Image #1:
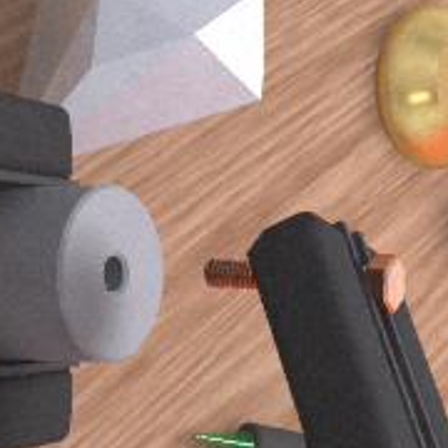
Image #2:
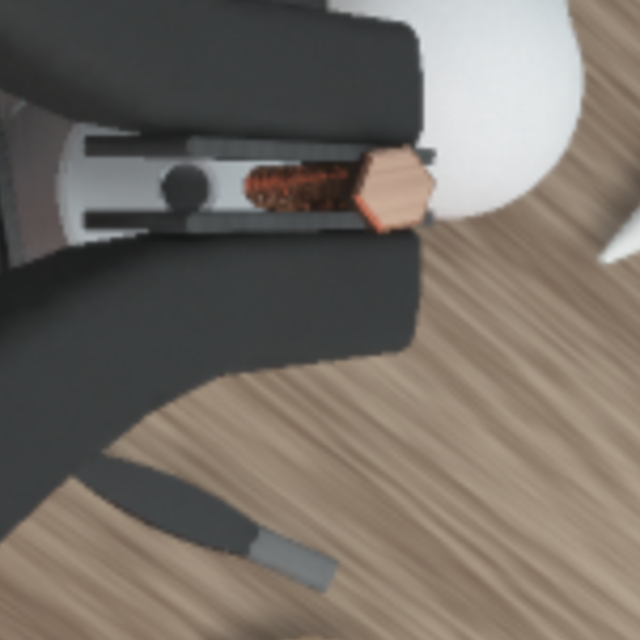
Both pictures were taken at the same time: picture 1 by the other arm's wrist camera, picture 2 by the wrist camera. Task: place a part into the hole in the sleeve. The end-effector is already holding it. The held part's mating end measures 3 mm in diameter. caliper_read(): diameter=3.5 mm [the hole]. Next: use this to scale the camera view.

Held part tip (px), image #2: (263, 186)
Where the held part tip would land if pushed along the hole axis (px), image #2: (191, 186)
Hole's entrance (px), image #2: (188, 188)
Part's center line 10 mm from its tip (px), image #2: (330, 187)
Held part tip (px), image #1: (211, 271)
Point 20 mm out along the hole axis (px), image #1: (300, 273)
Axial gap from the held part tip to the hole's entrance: 10.7 mm

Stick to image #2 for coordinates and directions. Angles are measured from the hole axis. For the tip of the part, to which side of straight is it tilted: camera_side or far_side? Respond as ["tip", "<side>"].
["tip", "far_side"]
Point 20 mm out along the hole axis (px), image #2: (331, 190)
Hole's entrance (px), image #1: (117, 273)
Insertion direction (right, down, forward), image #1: [-0.93, 0.00, 0.37]
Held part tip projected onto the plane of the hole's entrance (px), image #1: (116, 271)
